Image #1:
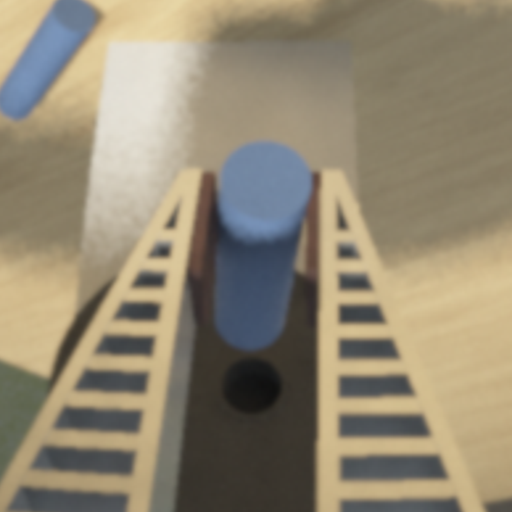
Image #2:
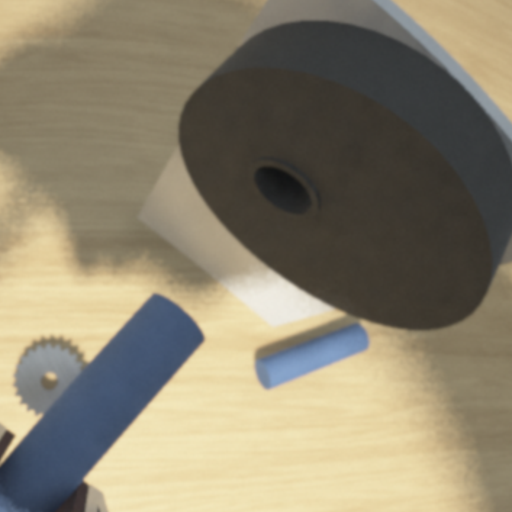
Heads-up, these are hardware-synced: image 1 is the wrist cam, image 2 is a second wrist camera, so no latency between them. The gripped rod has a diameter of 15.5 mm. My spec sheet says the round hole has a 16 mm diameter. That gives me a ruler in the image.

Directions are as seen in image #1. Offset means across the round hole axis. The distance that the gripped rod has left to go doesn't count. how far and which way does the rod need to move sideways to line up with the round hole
1.6 mm left
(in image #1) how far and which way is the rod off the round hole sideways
1.6 mm right
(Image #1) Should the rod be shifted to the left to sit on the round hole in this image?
Yes
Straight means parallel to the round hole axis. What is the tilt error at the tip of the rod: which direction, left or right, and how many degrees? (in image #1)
Left, 5°
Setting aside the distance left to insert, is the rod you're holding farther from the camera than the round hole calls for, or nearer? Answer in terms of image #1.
Farther
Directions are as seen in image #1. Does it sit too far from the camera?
Yes.
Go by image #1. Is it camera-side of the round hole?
No.
